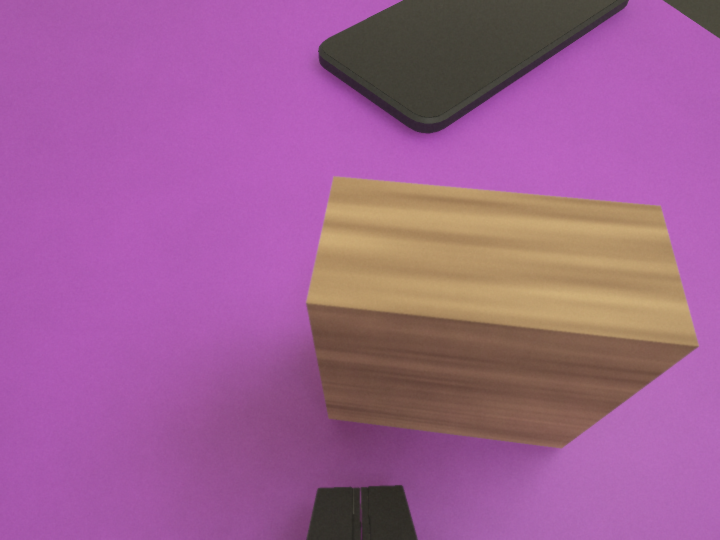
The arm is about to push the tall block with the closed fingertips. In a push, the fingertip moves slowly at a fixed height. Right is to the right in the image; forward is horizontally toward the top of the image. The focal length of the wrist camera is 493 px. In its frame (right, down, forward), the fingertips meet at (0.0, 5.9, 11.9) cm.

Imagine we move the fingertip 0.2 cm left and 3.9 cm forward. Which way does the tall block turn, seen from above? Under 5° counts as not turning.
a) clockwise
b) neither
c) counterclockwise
a

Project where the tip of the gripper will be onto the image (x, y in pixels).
(355, 362)
